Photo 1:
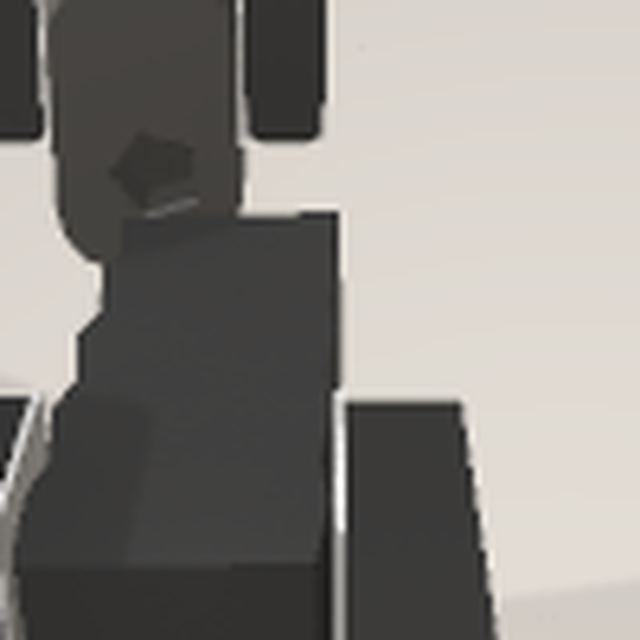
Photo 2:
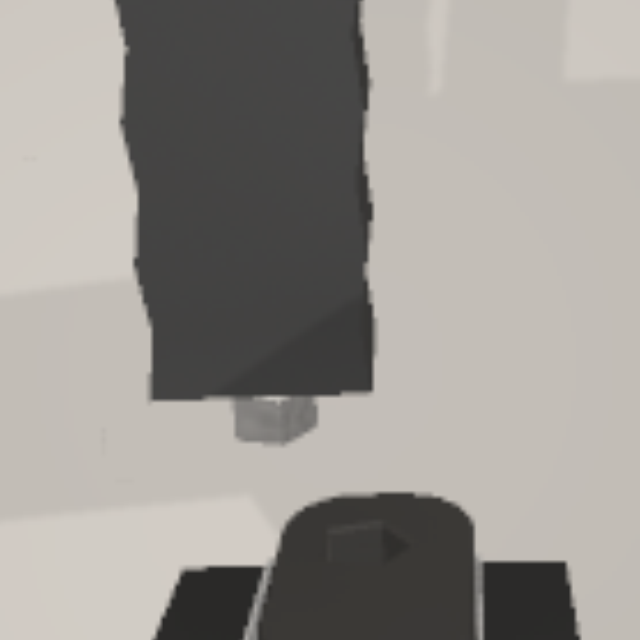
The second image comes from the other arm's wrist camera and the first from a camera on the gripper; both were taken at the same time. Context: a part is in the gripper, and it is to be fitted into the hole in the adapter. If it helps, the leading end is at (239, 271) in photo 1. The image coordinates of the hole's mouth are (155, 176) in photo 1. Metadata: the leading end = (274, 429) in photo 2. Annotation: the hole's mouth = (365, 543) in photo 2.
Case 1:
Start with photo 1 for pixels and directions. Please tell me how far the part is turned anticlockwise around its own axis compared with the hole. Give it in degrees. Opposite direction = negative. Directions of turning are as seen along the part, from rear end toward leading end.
2

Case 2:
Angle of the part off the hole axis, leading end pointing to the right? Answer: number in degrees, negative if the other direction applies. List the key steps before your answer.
Leading end at (239, 271)
50 mm back along its center line: (201, 497)
If it were straight, that would be at (212, 505)
The difference has a component of 13.1 px to the left
At about 11.54 px/mm, that's 13.1 / 11.54 = 1.1 mm
Its rear end leans asin(1.1 / 50) = 1° that way, so its leading end points to the right
Answer: 1

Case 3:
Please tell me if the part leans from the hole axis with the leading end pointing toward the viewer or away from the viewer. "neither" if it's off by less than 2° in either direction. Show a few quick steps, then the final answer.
If it were straight, the part would be seen about 24° from end-on
It's seen about 23° from end-on
Its rear end leans 24 - 23 = 1° toward the viewer, so its leading end points away from the viewer
Answer: neither

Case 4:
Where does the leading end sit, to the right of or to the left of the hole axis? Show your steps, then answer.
Leading end at (239, 271), hole at (155, 176)
Gap along the axis ≈ 11.1 mm
Pushed straight in, it lands at (243, 233)
Its miss has a component of 97.1 px to the right
Scale that way ≈ 8.35 px/mm
Offset = 97.1 / 8.35 = 11.6 mm
Answer: Right

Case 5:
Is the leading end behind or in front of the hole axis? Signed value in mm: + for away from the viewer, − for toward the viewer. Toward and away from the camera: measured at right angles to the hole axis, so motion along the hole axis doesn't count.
5.2
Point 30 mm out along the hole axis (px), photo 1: (128, 279)
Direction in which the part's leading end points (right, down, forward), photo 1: [0.03, -0.47, 0.88]
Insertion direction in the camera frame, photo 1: [0.01, -0.48, 0.88]
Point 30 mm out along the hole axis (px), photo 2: (349, 287)
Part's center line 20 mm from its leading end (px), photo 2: (262, 262)
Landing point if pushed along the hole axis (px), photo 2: (282, 514)

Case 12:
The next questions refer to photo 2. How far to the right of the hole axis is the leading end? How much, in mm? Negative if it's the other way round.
-9.2

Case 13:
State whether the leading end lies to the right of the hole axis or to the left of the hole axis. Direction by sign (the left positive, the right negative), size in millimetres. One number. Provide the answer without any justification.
9.2
